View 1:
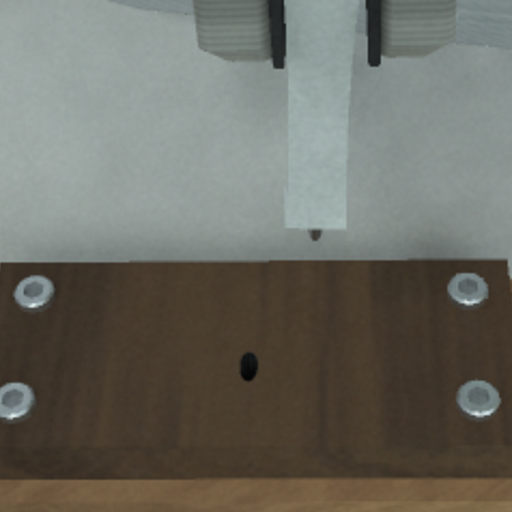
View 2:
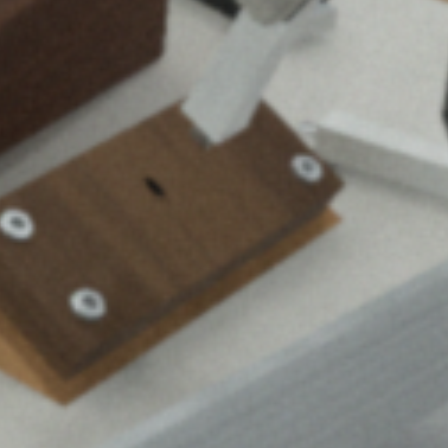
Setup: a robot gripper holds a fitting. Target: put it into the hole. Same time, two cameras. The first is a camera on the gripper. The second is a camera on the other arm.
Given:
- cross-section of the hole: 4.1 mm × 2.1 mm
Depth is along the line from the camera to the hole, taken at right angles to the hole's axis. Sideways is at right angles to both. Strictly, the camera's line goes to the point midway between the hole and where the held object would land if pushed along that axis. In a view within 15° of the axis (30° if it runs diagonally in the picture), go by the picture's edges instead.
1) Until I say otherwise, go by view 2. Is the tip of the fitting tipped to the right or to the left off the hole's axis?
right
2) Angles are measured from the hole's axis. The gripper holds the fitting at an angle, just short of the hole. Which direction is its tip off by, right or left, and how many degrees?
Right, 3 degrees
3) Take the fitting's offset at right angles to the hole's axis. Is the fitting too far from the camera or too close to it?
Too close to the camera, by 9.3 mm.
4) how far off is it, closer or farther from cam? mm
closer, 9.3 mm
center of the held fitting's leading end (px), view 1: (315, 228)
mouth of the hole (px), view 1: (248, 366)
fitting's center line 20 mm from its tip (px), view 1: (318, 99)
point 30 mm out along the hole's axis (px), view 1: (229, 201)
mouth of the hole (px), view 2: (154, 187)
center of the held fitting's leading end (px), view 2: (199, 140)
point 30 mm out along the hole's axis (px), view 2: (245, 51)
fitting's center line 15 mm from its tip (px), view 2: (244, 64)
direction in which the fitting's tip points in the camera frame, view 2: [-0.28, 0.50, 0.82]
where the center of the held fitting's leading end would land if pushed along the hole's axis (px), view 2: (139, 228)
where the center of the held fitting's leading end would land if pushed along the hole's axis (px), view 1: (318, 335)
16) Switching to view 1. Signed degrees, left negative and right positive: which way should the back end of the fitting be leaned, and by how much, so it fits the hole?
-2°
